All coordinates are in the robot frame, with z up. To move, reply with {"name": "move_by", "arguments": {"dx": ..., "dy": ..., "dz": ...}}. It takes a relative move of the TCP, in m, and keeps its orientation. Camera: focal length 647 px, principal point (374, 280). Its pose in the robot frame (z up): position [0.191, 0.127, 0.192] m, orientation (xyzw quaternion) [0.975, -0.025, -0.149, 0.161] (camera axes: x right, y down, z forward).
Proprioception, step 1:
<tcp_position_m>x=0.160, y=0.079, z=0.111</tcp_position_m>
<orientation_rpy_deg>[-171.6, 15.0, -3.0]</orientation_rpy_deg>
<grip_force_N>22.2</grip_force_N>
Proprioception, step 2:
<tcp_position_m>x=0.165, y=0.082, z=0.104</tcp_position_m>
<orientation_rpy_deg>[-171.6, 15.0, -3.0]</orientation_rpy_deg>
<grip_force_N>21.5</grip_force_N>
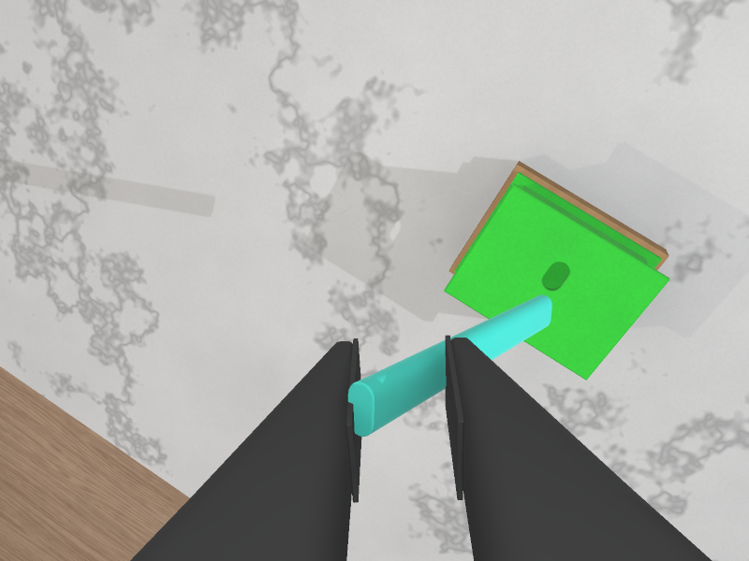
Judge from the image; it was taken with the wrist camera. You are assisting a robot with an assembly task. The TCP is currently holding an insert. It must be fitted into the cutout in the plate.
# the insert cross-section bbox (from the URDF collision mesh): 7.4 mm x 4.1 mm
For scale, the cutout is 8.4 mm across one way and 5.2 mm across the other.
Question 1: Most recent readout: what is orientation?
[-171.6, 15.0, -3.0]
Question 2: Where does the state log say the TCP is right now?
x=0.165, y=0.082, z=0.104
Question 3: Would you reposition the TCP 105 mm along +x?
{"name": "move_by", "arguments": {"dx": 0.105, "dy": 0.000, "dz": 0.000}}
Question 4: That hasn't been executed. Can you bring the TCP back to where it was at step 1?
{"name": "move_by", "arguments": {"dx": -0.005, "dy": -0.003, "dz": 0.007}}
